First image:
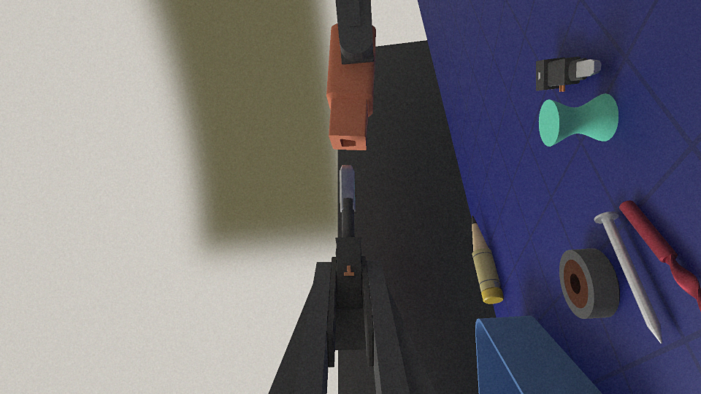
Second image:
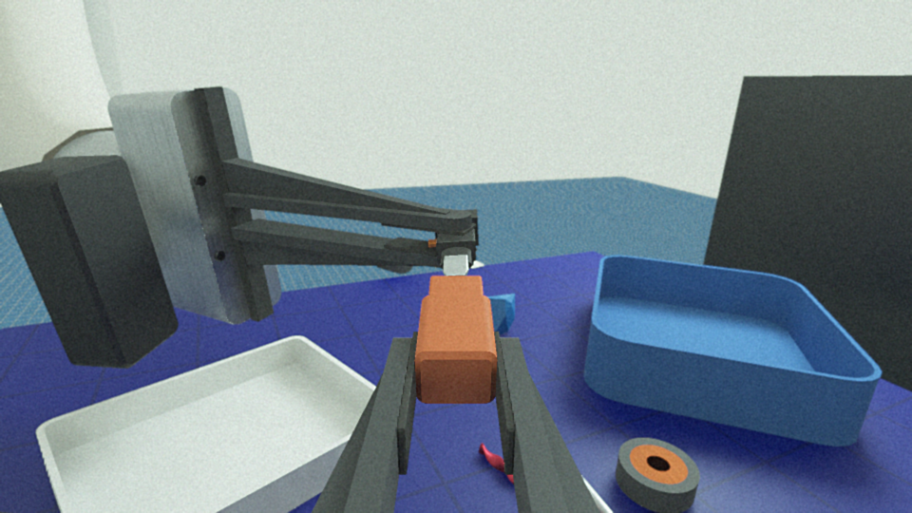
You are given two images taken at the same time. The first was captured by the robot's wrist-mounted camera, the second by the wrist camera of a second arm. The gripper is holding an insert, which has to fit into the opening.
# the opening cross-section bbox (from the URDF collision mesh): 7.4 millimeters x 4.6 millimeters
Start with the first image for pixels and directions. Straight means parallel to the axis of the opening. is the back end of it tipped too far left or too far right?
right
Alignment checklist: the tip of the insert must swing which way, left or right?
right
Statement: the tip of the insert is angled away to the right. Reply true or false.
false
